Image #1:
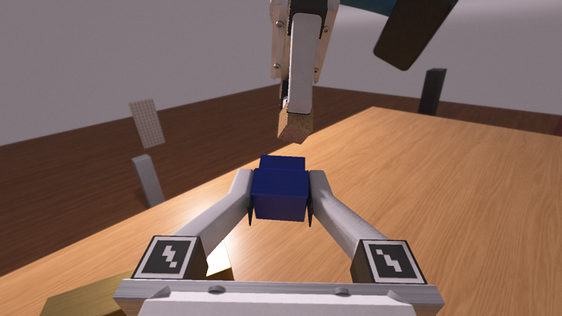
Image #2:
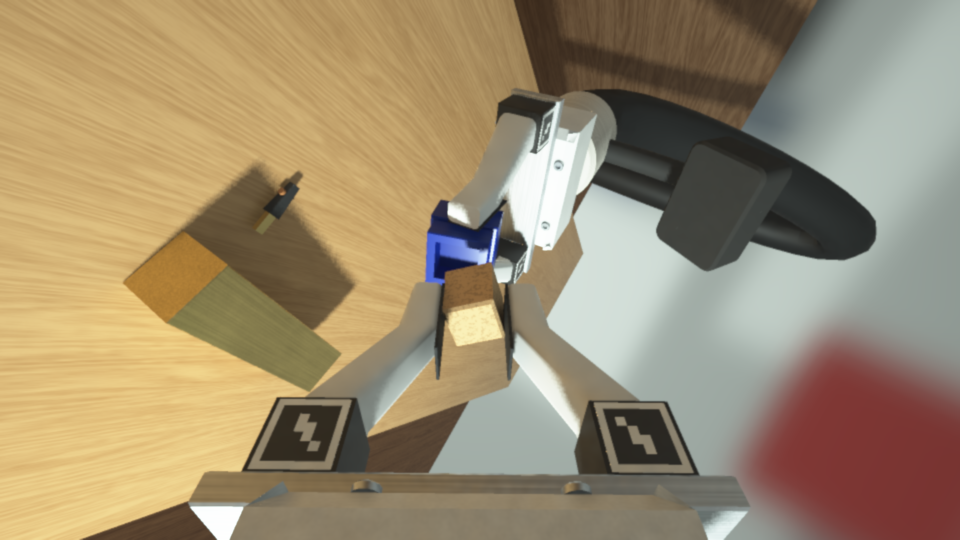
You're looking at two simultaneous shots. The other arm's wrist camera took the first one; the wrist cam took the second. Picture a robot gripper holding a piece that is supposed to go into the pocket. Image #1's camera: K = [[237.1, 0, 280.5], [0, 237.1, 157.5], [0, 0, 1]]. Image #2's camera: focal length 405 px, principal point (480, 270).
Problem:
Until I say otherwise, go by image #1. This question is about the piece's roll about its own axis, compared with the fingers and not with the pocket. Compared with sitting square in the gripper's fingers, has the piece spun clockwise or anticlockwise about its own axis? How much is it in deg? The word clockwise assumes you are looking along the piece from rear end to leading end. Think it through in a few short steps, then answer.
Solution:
Across its leading end, its midline runs from (283, 133) to (305, 139)
Square in the fingers, that would run from (282, 134) to (306, 137)
So it's rolled about 16° anticlockwise
Answer: Anticlockwise, 16°
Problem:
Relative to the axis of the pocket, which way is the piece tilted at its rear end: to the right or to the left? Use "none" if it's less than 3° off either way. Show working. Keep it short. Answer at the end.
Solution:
Leading end at (294, 136)
10 mm back along its center line: (295, 122)
If it were straight, that would be at (295, 124)
The difference has a component of 0.1 px to the left
At about 1.68 px/mm, that's 0.1 / 1.68 = 0.1 mm
Its rear end leans asin(0.1 / 10) = 1° that way, so its leading end points to the right
Answer: none
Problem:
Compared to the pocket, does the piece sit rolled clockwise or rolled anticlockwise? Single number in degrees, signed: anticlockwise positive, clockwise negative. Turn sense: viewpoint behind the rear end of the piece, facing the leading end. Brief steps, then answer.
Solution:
Across its leading end, its midline runs from (283, 133) to (305, 139)
Matched to the pocket, that would run from (282, 135) to (306, 136)
So it's rolled about 22° anticlockwise
Answer: 22
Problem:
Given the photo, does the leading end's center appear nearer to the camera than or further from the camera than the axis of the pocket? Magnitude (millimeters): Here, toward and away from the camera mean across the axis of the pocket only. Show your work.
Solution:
Image #1: leading end at (294, 136), pocket at (283, 168)
Image #2: leading end at (474, 283), pocket at (455, 264)
Let g be the gap along the axis, d the offset away from image #1's camera, and s the offset to the right in image #1
s ≈ 5.2 mm
In image #1 it looks 19.2 mm out along the axis: 0.8 g - 0.6 d + 0.01 s = 19.2
In image #2 it looks 8.4 mm across the axis (right is positive): -0.96 d - 0.27 s = 8.4
Solving: g = 16.3 mm, d = -10.2 mm
Answer: Nearer, 10.2 mm
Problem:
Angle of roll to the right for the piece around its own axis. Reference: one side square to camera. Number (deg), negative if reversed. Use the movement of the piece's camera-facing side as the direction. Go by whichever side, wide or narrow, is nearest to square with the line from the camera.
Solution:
22
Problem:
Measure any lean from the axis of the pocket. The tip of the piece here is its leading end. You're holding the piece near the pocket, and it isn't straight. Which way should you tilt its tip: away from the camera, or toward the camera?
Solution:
toward
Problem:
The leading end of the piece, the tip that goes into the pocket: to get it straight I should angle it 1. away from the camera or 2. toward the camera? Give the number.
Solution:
2
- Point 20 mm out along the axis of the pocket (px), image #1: (285, 142)
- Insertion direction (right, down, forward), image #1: [-0.08, 0.77, -0.63]
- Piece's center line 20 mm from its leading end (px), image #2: (474, 324)
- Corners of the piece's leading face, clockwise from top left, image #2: (449, 272), (489, 263), (499, 294), (461, 302)
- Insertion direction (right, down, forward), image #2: [0.18, -0.56, 0.81]
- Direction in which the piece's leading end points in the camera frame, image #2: [0.00, -0.59, 0.81]
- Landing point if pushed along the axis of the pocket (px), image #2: (483, 257)
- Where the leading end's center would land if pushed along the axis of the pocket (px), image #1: (293, 158)
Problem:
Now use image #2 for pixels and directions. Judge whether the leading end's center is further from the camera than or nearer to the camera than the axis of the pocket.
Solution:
Nearer
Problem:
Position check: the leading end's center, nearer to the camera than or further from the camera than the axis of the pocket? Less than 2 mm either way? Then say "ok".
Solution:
Nearer
